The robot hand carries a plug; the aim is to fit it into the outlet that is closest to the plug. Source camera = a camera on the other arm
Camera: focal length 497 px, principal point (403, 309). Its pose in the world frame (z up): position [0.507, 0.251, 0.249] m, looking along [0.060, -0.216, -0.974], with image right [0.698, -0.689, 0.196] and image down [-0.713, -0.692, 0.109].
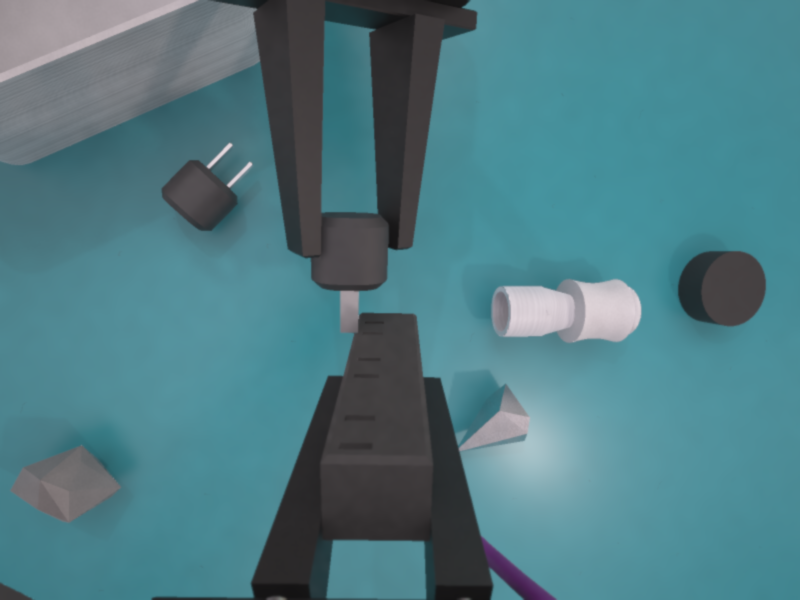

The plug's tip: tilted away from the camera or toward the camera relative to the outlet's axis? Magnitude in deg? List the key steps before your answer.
Tip at (349, 327)
30 mm back along its center line: (349, 248)
If it were straight, that would be at (348, 248)
The difference has a component of 0.2 px away from the camera
At about 0.48 px/mm, that's 0.2 / 0.48 = 0.4 mm
Its back end leans asin(0.4 / 30) = 1° that way, so its tip points toward the camera
Answer: Toward, 1 degree
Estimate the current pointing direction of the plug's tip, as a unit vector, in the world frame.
[-0.69, -0.70, -0.17]
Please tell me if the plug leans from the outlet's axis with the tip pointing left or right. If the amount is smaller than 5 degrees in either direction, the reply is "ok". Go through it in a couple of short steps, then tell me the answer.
Tip at (349, 327)
30 mm back along its center line: (349, 248)
If it were straight, that would be at (348, 248)
The difference has a component of 1.0 px right
At about 2.79 px/mm, that's 1.0 / 2.79 = 0.4 mm
Its back end leans asin(0.4 / 30) = 1° that way, so its tip points left
Answer: ok
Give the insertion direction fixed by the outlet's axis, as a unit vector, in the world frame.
[-0.68, -0.71, -0.18]
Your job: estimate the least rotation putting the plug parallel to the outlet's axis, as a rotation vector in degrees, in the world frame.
[0, -1, 1]
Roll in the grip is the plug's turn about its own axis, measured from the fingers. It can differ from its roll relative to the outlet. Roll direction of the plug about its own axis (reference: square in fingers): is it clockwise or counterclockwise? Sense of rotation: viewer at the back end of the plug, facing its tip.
Clockwise
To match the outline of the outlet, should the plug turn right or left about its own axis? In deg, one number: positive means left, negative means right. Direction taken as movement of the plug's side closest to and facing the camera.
4
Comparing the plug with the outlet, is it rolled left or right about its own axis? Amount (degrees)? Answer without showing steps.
Right, 4 degrees
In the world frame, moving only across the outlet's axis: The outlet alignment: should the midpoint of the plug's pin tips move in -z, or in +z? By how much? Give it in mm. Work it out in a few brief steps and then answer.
Move right ≈ 9.1 mm, along [0.70, -0.70, 0.11]
Move away from the camera ≈ 0.9 mm, along [0.21, 0.05, -0.98]
z: 9.1 × 0.11 + 0.9 × -0.98 = 0.1 mm
Answer: +z, 0.1 mm
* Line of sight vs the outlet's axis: 71 degrees
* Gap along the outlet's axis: 0.5 mm
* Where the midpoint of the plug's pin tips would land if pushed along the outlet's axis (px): (349, 328)
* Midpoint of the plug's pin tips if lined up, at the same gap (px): (373, 326)
